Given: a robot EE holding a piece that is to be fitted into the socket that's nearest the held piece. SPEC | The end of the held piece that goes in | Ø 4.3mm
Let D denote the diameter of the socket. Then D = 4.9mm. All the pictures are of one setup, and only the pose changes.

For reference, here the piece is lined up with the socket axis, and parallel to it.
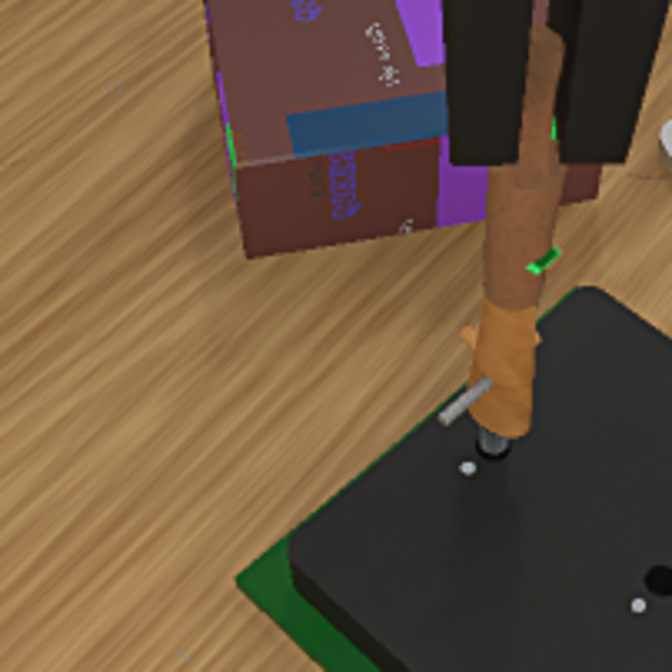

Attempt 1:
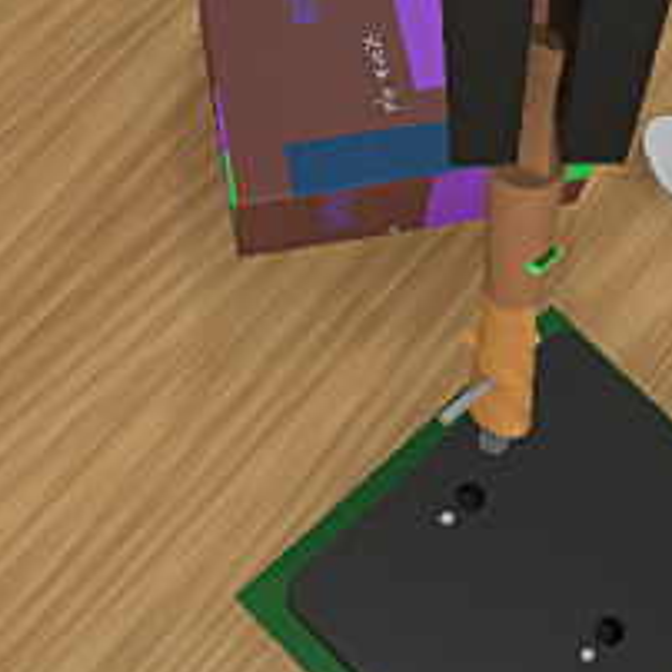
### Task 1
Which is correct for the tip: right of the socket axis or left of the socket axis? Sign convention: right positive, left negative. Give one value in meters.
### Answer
0.000

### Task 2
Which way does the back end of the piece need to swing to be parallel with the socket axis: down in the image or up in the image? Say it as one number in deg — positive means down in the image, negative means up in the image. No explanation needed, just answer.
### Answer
17

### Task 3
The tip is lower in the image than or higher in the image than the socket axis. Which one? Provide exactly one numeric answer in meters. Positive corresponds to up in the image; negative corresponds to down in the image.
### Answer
0.003
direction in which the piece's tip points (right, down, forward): [-0.01, 0.73, 0.68]

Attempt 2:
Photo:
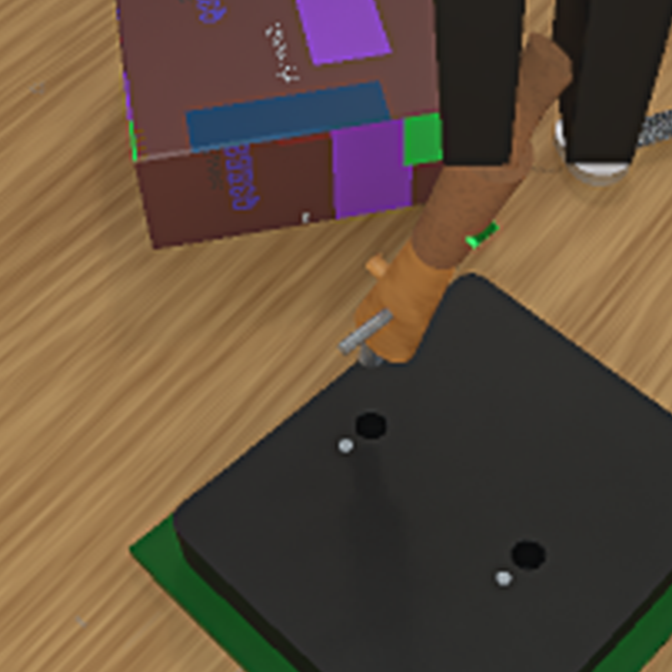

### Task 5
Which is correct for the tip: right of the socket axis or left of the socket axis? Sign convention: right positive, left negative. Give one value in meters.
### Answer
0.000

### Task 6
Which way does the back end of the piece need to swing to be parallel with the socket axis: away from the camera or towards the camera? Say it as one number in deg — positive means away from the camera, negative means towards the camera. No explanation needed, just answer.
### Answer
12

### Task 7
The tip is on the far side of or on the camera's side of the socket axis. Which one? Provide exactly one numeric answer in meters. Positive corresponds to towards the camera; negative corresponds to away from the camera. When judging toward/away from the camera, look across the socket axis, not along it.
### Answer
-0.006
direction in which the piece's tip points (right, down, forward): [-0.25, 0.56, 0.79]

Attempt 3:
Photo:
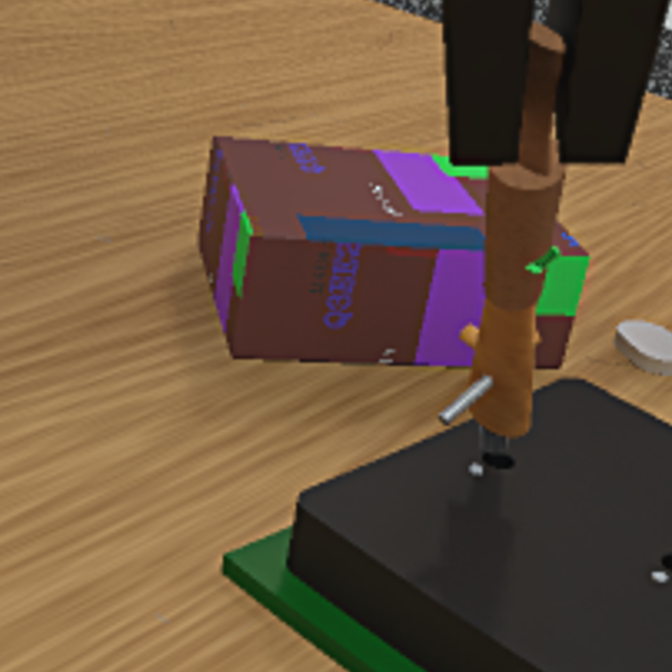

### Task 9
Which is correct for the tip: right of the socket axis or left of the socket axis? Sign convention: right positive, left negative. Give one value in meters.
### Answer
-0.001

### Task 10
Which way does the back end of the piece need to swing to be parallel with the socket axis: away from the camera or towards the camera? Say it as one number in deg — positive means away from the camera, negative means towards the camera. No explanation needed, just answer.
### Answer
30

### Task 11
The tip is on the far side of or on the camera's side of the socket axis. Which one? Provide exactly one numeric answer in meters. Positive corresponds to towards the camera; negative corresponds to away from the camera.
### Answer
0.000
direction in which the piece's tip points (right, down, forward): [-0.01, 0.73, 0.68]

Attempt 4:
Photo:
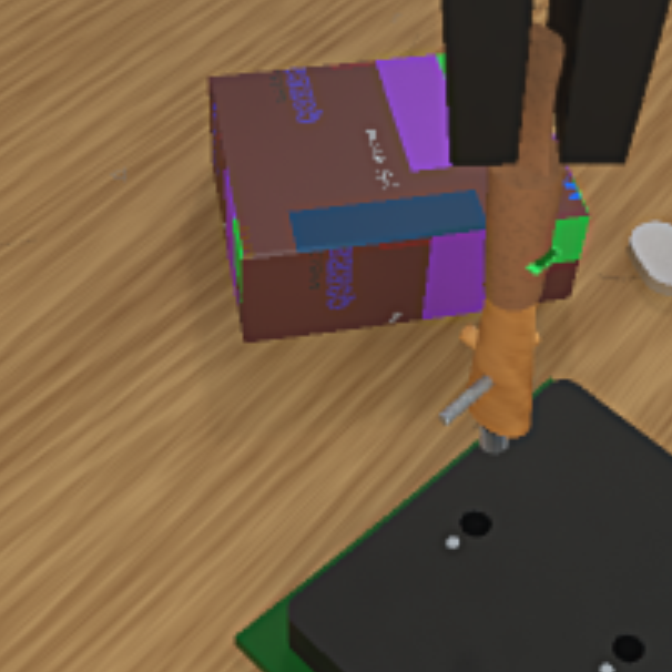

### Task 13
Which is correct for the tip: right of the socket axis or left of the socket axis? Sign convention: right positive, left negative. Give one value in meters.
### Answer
0.000

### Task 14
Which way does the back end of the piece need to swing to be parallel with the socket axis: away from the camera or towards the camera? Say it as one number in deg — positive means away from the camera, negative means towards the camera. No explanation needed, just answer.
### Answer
4

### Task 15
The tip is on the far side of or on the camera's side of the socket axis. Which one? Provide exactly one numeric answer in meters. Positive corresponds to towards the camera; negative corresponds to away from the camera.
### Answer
0.000
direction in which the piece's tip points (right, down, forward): [-0.01, 0.73, 0.68]

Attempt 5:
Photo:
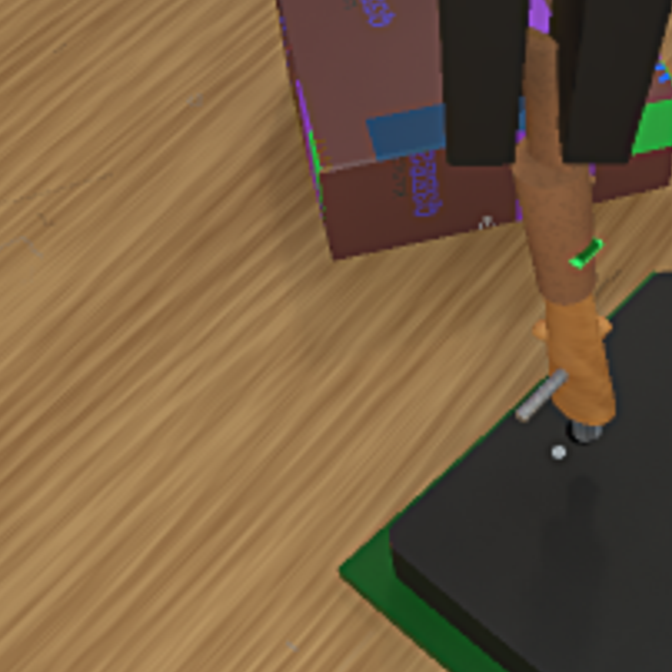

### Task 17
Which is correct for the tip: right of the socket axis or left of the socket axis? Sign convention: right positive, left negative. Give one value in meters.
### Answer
0.001

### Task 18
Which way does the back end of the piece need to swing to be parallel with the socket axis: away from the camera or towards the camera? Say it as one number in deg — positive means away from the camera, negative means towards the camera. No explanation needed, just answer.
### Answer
2

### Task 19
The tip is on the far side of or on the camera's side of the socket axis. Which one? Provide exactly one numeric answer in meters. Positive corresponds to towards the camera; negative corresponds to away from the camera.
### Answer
0.004
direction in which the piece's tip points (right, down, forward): [0.17, 0.71, 0.68]
